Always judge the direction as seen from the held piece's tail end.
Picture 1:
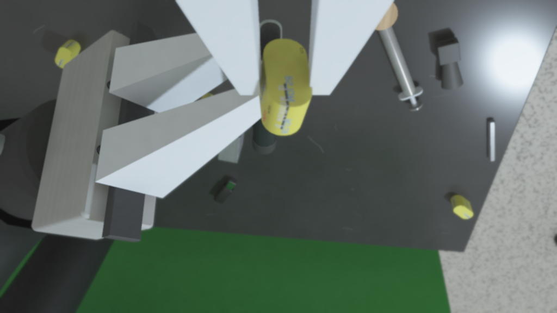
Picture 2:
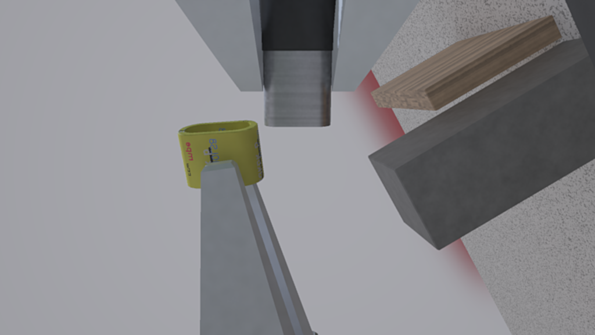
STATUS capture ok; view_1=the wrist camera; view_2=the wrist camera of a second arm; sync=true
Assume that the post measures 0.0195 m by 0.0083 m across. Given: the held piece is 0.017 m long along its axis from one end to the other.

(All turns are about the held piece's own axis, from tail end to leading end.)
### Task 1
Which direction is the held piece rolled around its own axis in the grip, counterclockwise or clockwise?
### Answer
counterclockwise
